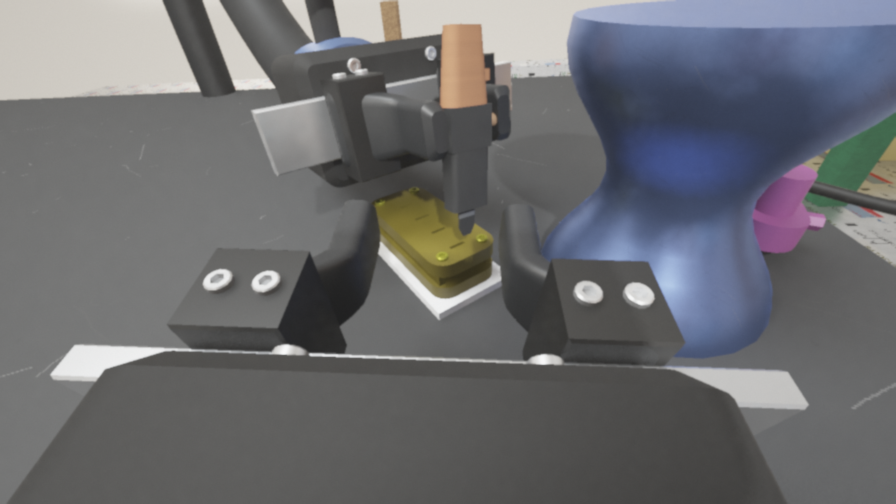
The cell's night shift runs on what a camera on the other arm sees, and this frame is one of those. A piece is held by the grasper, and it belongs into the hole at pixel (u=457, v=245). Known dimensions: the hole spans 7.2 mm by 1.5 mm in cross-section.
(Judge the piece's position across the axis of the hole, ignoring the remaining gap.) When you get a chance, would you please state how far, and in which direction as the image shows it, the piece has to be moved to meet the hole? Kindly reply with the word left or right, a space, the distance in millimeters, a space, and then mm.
left 4 mm

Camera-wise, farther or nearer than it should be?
Nearer

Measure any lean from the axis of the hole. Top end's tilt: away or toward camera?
away

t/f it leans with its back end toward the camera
false

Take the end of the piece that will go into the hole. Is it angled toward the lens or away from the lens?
Toward the lens
